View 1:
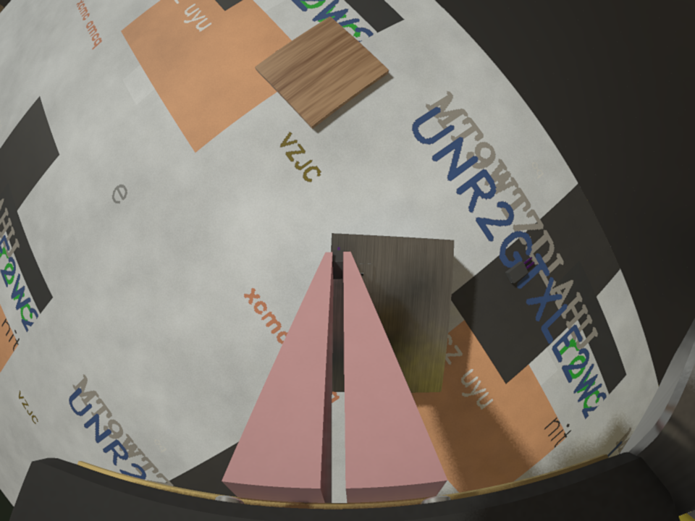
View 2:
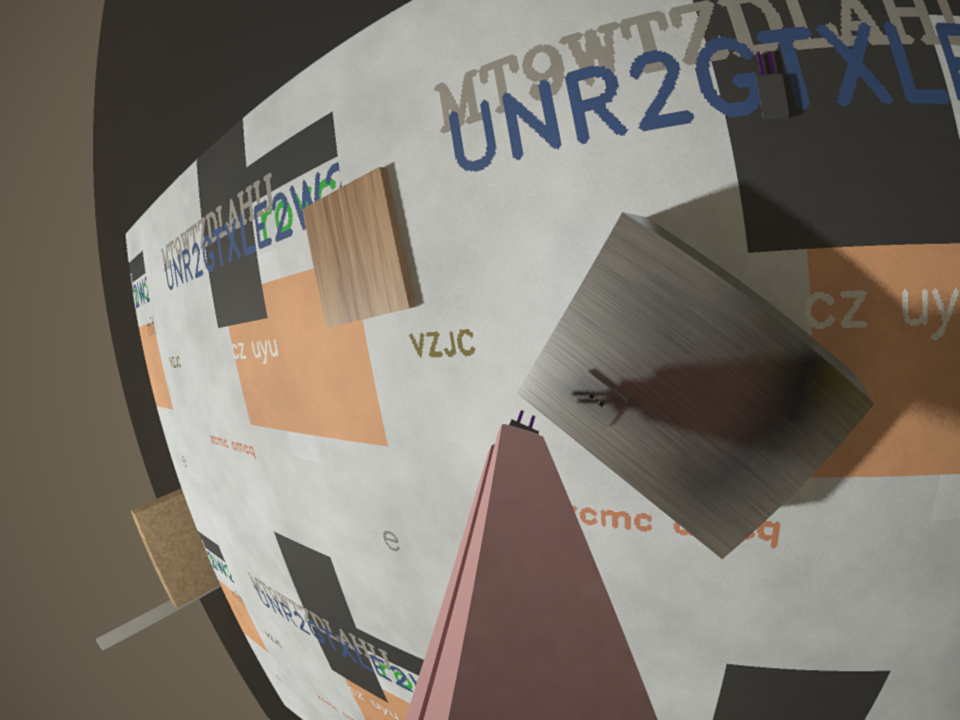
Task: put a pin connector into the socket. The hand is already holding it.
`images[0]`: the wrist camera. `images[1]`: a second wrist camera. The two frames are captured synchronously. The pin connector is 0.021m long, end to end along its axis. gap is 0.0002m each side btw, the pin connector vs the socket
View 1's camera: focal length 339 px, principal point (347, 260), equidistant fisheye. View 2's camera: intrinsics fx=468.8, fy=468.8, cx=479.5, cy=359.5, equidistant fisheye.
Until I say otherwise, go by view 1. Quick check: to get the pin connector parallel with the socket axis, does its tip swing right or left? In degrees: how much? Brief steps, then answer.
Tip at (338, 251)
20 mm back along its center line: (338, 269)
If it were straight, that would be at (339, 251)
The difference has a component of 1.0 px left
At about 2.52 px/mm, that's 1.0 / 2.52 = 0.4 mm
Its rear end leans asin(0.4 / 20) = 1° that way, so its tip points right
=> 1° left

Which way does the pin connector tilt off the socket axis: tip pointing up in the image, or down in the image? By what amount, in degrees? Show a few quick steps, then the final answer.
Tip at (338, 251)
20 mm back along its center line: (338, 269)
If it were straight, that would be at (339, 251)
The difference has a component of 17.5 px down in the image
At about 2.52 px/mm, that's 17.5 / 2.52 = 6.9 mm
Its rear end leans asin(6.9 / 20) = 20° that way, so its tip points up in the image
=> 20° up

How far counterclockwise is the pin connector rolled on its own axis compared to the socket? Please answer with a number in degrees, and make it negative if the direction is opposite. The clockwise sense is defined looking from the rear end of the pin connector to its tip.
+5

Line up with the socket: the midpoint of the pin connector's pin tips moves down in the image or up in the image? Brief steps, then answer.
Tip at (338, 251), socket at (361, 278)
Gap along the axis ≈ 9.5 mm
Pushed straight in, it lands at (338, 251)
Its miss has a component of 26.7 px up in the image
Scale that way ≈ 2.07 px/mm
Offset = 26.7 / 2.07 = 12.9 mm
=> down
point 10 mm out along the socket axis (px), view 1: (363, 280)
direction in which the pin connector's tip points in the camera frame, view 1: [-0.01, -0.37, 0.93]
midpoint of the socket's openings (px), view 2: (596, 400)
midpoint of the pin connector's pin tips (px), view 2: (527, 414)
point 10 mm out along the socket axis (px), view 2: (583, 412)
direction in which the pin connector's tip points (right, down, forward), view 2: [0.25, -0.43, 0.87]
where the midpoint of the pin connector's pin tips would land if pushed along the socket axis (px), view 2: (542, 403)

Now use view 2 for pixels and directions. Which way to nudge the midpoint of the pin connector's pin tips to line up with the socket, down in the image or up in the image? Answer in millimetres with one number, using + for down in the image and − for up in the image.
-4.3
